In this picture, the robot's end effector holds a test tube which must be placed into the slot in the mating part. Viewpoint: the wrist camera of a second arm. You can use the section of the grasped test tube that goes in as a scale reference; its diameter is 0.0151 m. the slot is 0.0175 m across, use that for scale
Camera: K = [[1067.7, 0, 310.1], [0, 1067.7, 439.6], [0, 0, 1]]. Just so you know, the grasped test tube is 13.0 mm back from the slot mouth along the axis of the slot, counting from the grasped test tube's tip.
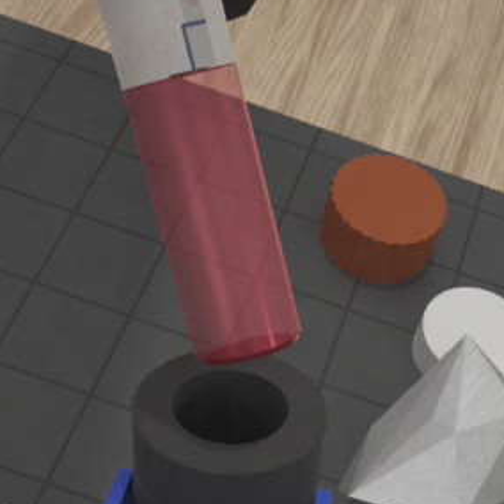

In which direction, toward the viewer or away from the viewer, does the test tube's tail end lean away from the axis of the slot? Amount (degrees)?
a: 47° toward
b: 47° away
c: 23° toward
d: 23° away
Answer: d
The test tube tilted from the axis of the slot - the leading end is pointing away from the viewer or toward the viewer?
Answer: Toward
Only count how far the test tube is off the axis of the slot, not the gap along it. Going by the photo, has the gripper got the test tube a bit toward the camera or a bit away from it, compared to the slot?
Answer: A bit toward the camera, 3.0 mm.
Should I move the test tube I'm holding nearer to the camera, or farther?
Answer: I should move it farther.
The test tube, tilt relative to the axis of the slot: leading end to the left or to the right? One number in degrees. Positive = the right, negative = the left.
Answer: 18
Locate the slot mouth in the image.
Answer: x=230, y=405
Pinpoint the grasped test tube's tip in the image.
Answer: x=250, y=348
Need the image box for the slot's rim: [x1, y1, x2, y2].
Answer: [172, 370, 288, 444]
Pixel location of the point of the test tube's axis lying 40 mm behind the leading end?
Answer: x=173, y=52
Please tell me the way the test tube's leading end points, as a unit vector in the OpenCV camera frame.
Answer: [0.23, 0.92, 0.31]
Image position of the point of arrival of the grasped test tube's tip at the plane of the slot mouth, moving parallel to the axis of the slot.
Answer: x=245, y=419
